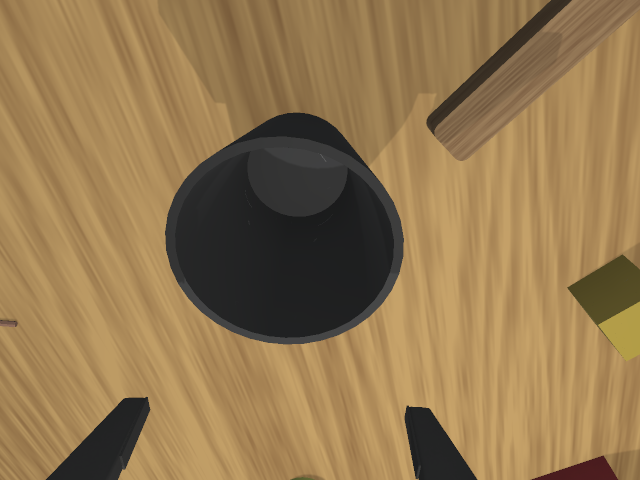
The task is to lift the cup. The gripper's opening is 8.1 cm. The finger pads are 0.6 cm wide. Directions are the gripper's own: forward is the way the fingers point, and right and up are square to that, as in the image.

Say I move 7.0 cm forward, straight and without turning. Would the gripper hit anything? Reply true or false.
false

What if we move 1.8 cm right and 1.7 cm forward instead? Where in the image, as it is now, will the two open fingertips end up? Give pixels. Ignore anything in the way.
(217, 366) and (449, 374)

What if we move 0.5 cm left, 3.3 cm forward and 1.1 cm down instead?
(170, 355) and (376, 362)
